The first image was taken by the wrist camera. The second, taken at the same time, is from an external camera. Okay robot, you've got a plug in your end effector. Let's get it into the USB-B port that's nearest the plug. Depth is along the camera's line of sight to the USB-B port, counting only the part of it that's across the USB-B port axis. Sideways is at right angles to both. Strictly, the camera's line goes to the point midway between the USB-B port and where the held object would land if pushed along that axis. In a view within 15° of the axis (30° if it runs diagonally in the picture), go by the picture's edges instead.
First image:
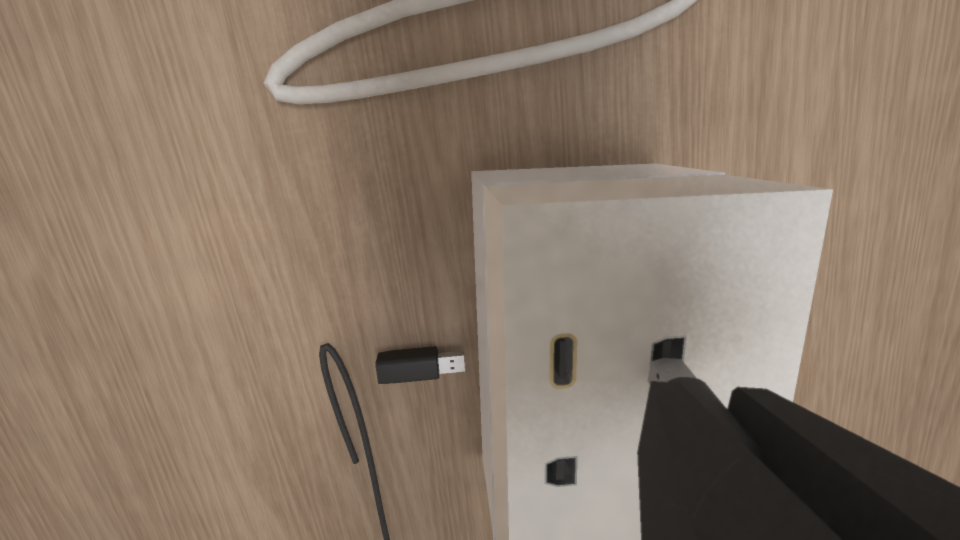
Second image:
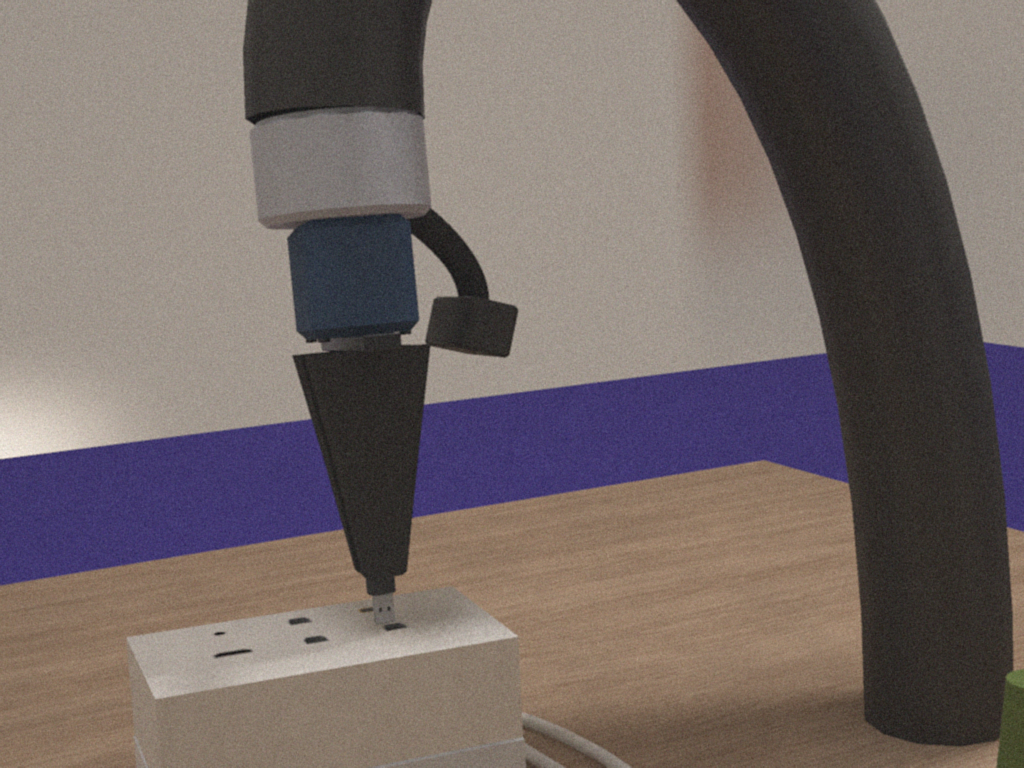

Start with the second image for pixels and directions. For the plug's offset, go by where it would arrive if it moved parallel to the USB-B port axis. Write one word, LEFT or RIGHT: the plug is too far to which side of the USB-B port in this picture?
LEFT

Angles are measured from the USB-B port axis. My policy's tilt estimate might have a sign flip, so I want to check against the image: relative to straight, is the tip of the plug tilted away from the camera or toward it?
The tip is tilted toward the camera.

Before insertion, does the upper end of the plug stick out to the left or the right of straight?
left

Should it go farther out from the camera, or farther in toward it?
Farther in toward the camera, 0.8 mm.

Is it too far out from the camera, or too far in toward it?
Too far out from the camera, 0.8 mm.
